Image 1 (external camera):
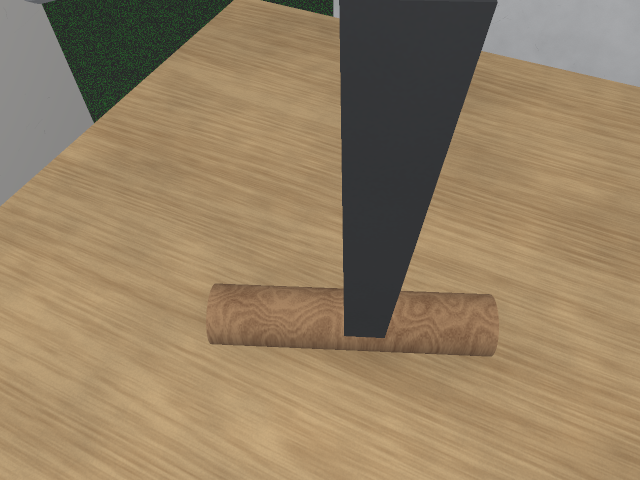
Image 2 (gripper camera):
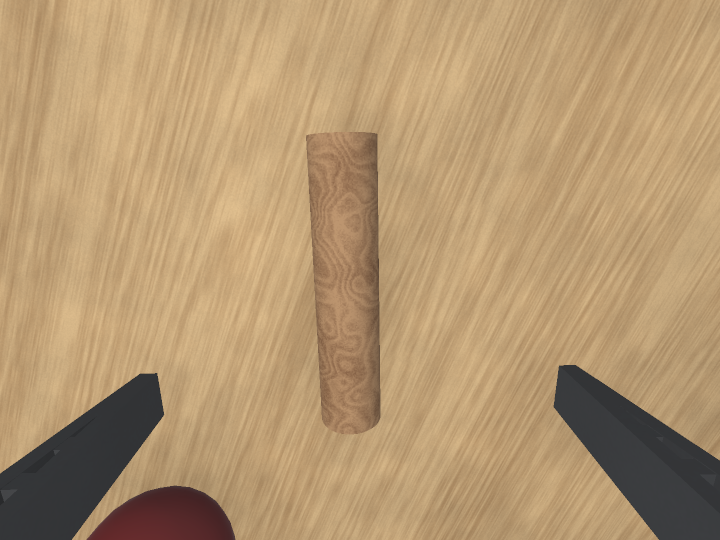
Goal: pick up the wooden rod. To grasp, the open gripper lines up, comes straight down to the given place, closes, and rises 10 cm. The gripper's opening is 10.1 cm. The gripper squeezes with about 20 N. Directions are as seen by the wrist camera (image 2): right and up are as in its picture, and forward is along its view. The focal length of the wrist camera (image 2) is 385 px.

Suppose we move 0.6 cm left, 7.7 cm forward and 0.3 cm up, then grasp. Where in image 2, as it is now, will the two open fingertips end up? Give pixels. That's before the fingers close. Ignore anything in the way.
(235, 334) and (457, 330)

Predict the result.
It's held firmly, and lifts cleanly.

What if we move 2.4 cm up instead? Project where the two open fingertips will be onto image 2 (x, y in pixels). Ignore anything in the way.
(160, 299) and (556, 292)

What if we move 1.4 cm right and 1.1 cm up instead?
(215, 351) and (610, 344)

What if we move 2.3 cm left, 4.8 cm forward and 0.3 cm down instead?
(166, 361) and (432, 356)

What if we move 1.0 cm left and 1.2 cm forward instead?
(148, 380) and (500, 373)

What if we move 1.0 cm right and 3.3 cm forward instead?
(240, 363) and (537, 357)
